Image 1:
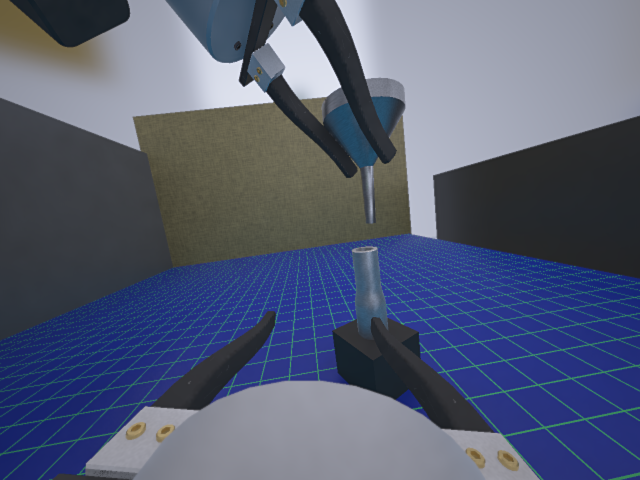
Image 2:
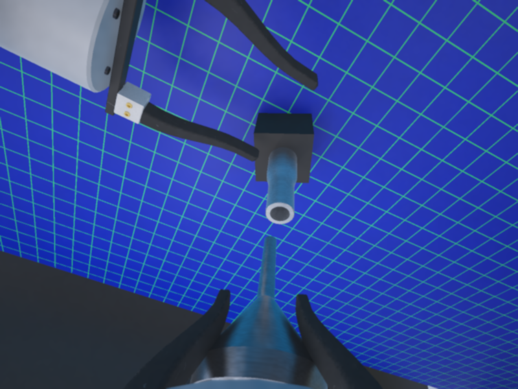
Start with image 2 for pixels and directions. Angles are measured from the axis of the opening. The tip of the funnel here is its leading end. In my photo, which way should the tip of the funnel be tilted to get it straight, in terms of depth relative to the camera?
Away from the camera
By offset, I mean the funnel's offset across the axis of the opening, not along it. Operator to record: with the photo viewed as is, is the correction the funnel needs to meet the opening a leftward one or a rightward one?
Rightward
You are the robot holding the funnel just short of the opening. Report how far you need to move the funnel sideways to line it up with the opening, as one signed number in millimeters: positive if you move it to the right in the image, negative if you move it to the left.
+5 mm
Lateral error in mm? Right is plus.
-5 mm
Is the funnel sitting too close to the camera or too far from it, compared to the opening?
Too far
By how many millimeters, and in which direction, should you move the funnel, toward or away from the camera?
5 mm toward the camera
